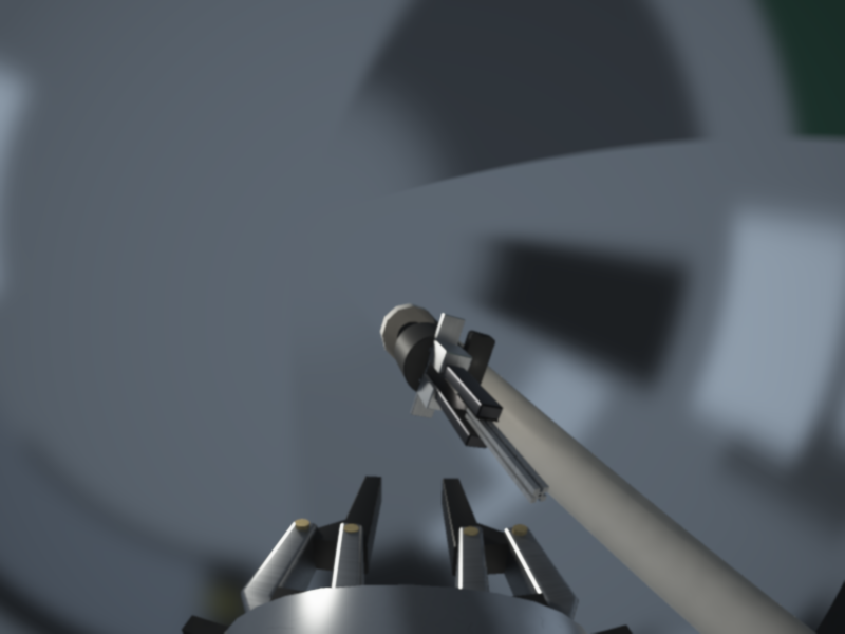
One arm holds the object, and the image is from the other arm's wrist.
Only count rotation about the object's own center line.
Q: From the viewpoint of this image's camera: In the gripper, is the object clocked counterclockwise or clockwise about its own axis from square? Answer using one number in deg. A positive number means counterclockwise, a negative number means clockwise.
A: 12

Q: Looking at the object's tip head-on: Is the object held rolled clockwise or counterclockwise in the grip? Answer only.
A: counterclockwise

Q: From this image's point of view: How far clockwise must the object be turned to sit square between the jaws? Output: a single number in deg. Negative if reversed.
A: 12
